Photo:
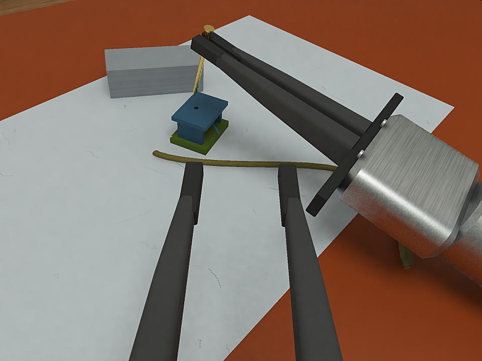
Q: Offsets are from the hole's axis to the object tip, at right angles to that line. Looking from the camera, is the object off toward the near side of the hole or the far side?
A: Near side
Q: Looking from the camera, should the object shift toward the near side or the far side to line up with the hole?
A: Far side
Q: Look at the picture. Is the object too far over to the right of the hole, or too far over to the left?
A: left
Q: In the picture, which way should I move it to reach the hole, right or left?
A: right
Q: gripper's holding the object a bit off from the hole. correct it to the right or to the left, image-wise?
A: to the right
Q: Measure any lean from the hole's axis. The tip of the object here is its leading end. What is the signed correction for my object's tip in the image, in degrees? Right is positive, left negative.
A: 9.4°
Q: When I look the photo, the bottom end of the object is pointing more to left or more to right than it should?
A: left
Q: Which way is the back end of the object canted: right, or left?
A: It's canted right.
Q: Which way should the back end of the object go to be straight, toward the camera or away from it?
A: Away from the camera, by 8.1°.
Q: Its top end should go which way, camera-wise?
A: Away from the camera.
